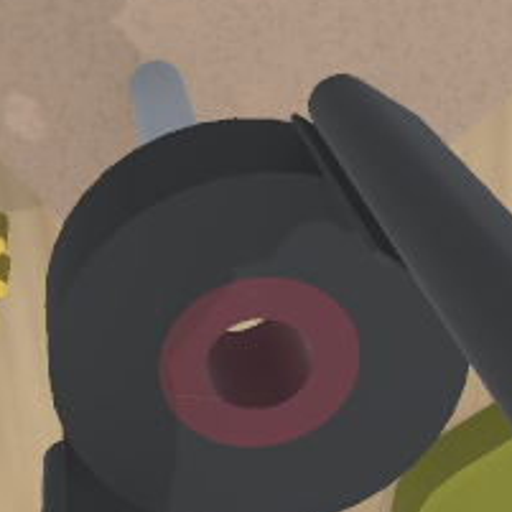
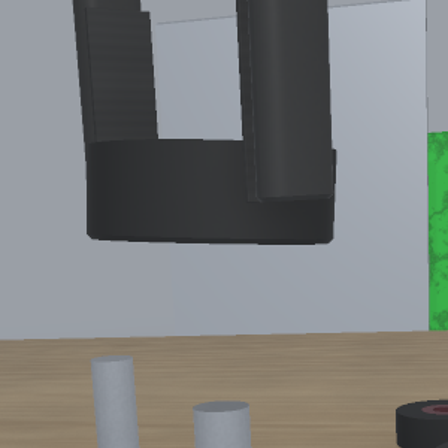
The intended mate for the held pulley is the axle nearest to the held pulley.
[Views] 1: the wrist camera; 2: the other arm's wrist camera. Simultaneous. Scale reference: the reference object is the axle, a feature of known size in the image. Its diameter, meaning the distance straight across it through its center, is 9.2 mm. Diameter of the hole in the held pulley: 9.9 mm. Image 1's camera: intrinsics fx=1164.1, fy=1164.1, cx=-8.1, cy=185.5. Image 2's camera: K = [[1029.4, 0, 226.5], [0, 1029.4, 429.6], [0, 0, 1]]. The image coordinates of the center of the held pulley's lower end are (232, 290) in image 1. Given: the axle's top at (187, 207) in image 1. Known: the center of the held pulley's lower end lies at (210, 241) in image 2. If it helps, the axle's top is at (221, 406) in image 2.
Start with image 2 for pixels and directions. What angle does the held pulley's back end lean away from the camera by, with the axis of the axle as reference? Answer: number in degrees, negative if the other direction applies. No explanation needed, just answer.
+1

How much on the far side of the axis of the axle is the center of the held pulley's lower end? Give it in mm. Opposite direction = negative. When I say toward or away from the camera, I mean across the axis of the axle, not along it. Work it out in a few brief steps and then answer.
Image 2: leading end at (210, 241), axle at (221, 406)
Image 1: leading end at (232, 290), axle at (187, 207)
Let g be the gap along the axis, d the offset away from image 2's camera, and s the offset to the right in image 2
s ≈ -0.3 mm
In image 2 it looks 26.5 mm out along the axis: 0.98 g + 0.2 d = 26.5
In image 1 it looks 2.4 mm across the axis (right is positive): 0.99 d + 0.11 s = 2.4
Solving: g = 26.5 mm, d = 2.5 mm
=> +2.5

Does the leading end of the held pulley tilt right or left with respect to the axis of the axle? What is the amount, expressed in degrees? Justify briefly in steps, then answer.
Leading end at (210, 241)
10 mm back along its center line: (211, 176)
If it were straight, that would be at (206, 176)
The difference has a component of 4.6 px right
At about 6.33 px/mm, that's 4.6 / 6.33 = 0.7 mm
Its back end leans asin(0.7 / 10) = 4° that way, so its leading end points left
=> left, 4°

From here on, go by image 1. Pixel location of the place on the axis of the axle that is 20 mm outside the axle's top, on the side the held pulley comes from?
(204, 274)

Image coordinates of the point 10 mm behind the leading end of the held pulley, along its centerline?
(250, 341)

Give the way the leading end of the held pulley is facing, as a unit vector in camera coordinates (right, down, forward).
[0.01, -0.40, 0.91]

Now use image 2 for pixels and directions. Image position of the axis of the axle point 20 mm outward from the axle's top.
(214, 283)

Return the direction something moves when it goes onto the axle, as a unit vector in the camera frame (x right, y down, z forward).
[0.05, 0.97, 0.22]

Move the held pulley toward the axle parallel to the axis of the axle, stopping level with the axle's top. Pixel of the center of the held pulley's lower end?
(219, 403)

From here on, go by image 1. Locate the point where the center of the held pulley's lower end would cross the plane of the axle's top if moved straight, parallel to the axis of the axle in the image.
(205, 199)

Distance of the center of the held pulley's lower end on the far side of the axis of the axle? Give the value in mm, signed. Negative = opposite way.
-0.5
